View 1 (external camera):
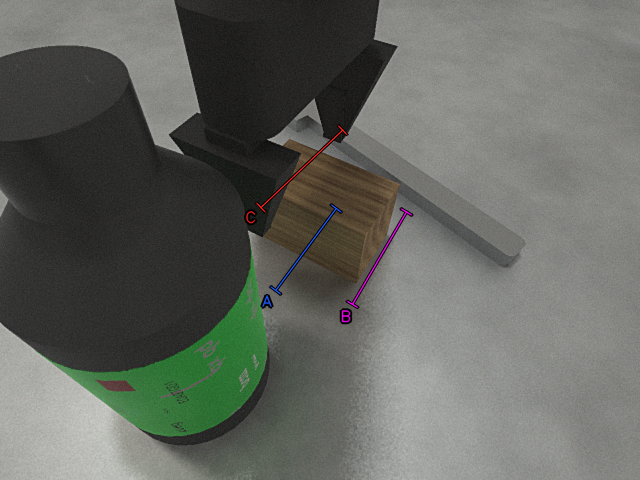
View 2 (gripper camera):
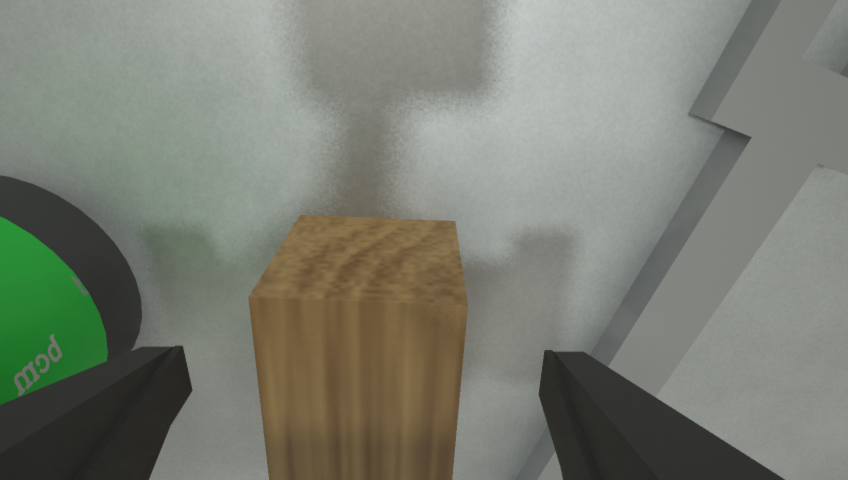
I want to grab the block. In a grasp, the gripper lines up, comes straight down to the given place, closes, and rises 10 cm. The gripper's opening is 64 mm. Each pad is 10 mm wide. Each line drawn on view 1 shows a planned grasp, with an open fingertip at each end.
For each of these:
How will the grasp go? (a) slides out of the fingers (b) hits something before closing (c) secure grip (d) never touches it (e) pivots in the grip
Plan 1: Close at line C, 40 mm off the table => d
